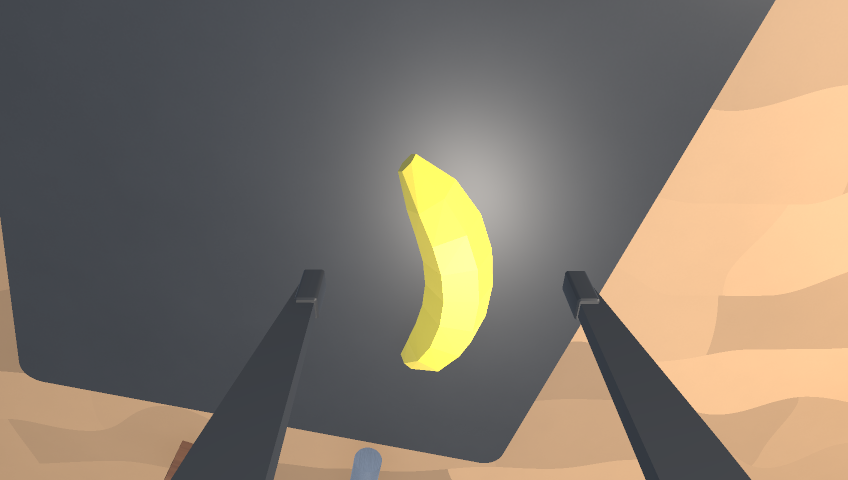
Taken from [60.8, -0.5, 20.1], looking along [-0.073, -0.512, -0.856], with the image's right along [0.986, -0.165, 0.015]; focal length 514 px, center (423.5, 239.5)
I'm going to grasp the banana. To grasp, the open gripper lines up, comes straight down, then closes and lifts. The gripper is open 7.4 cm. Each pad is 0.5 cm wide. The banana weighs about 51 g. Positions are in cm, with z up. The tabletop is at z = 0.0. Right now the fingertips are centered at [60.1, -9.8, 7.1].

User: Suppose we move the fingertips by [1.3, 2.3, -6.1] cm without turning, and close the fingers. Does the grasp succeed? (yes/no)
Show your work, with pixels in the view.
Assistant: Open fingertips: [367, 134] and [557, 136]
Their height above the table: 1.0 cm
Way in: clear.
Between the pads: nothing. They close 1.1 cm to the side of it.
Answer: no

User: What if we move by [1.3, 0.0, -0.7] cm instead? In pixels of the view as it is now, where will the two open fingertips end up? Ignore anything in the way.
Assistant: [369, 260] and [600, 261]

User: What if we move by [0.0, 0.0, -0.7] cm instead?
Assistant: [328, 266] and [557, 267]

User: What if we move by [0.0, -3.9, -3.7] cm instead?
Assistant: [364, 304] and [543, 304]

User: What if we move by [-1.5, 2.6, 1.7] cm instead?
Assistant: [231, 246] and [517, 248]

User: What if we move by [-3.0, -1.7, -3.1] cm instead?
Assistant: [272, 278] and [465, 279]

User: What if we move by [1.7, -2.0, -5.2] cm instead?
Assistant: [397, 239] and [574, 240]
